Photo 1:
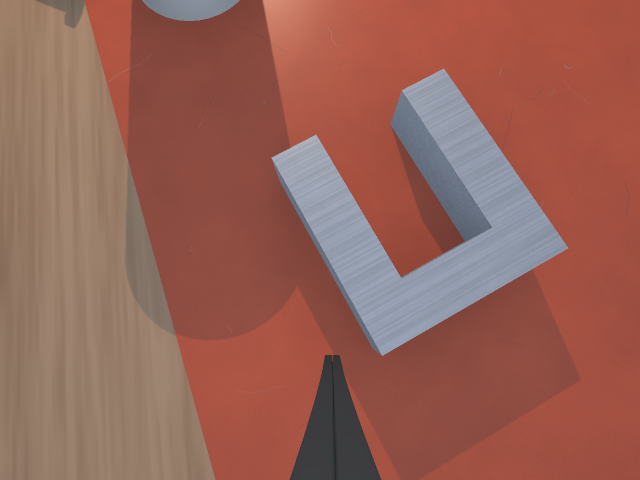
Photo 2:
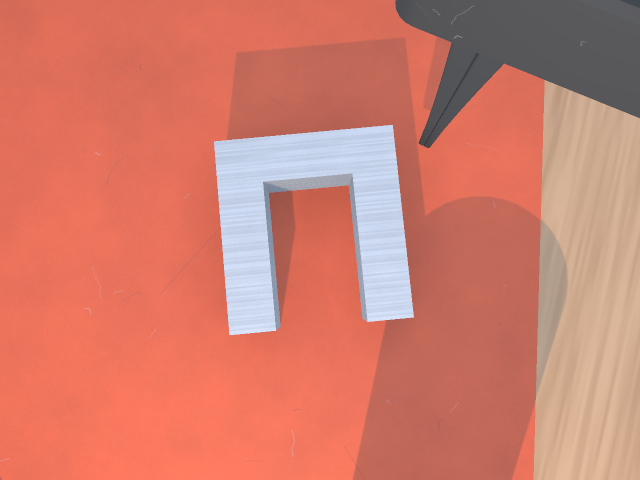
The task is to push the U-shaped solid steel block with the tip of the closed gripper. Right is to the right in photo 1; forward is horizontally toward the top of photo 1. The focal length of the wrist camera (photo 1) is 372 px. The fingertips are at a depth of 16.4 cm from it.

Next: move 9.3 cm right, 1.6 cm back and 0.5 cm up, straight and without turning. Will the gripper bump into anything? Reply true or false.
false
